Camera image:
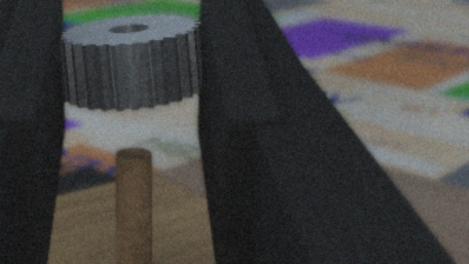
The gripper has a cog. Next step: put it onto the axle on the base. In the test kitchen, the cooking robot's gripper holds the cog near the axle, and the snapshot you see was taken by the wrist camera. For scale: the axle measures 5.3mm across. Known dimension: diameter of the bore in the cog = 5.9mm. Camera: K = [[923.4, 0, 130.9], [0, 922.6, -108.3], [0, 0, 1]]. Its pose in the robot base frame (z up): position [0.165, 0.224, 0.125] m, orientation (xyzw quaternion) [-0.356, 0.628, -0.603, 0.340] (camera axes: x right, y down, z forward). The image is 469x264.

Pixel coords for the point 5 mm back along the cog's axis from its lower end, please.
[131, 55]
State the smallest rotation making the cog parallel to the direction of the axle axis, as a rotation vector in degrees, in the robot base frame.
[5, -2, 0]
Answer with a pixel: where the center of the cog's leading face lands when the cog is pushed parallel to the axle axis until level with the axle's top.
[134, 153]
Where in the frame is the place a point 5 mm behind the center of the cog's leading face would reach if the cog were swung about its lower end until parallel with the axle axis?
[134, 55]
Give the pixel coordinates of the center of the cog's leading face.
[134, 90]
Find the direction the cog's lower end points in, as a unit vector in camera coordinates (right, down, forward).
[0.09, 0.99, 0.06]
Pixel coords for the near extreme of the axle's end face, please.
[133, 159]
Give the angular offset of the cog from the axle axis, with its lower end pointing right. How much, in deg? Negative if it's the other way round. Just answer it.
6
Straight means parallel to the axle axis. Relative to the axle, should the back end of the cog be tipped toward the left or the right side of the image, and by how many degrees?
Toward the right side, 6 degrees
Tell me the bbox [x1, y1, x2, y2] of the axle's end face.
[115, 147, 152, 159]
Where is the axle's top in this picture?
[133, 153]
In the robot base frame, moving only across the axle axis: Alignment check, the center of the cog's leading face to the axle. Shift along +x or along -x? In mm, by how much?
+x, 0.1 mm
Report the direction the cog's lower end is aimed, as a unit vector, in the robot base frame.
[-0.04, -0.09, -1.00]
